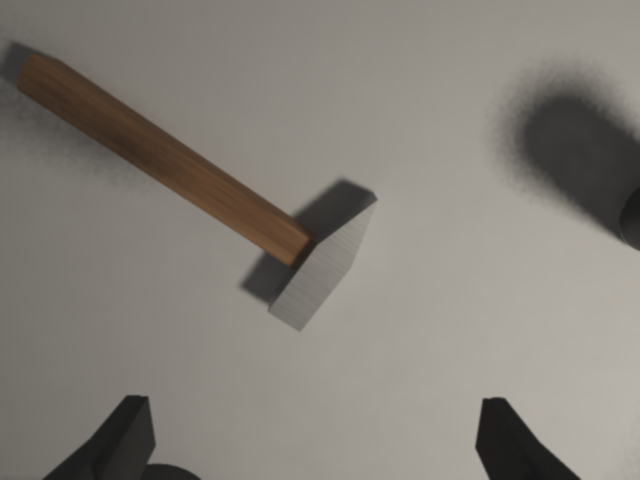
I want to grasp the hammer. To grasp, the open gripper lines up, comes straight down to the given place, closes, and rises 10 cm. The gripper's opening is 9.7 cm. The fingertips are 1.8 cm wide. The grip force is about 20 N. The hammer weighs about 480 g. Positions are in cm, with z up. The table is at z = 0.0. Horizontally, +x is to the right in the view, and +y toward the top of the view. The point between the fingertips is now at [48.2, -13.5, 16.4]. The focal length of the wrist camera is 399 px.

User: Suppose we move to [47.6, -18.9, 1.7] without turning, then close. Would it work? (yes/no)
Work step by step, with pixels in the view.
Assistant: Open fingertips: [241, 325] and [381, 326]
Their height above the table: 1.7 cm
Way in: clear.
The fingers overlap it by 0.9 cm from their tips.
They only catch its edge, so the first finger pushes it aside.
Answer: no

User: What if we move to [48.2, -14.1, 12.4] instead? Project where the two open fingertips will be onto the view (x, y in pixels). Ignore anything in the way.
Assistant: [195, 358] and [438, 360]

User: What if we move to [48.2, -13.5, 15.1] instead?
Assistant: [169, 390] and [462, 392]
